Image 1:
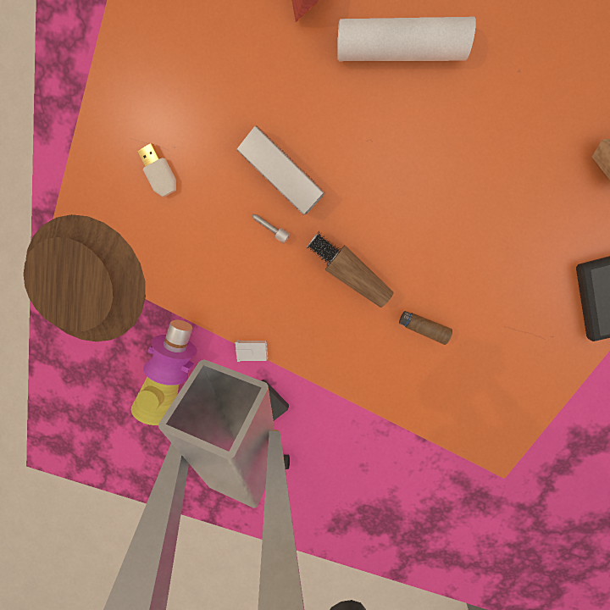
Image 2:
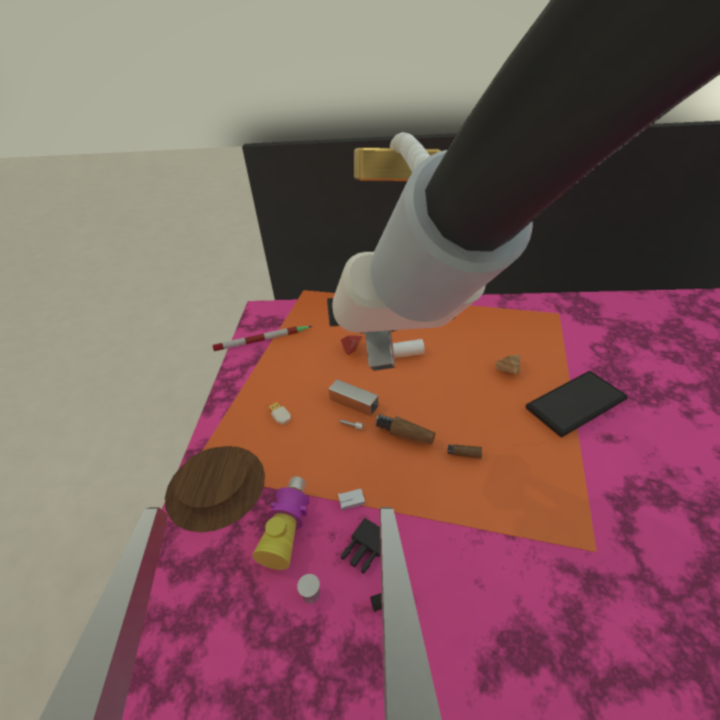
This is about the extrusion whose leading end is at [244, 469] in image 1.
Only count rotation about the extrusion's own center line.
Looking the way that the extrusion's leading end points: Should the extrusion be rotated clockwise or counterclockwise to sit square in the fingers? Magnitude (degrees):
counterclockwise, 22°

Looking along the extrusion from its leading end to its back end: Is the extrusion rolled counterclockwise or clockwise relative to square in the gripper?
counterclockwise
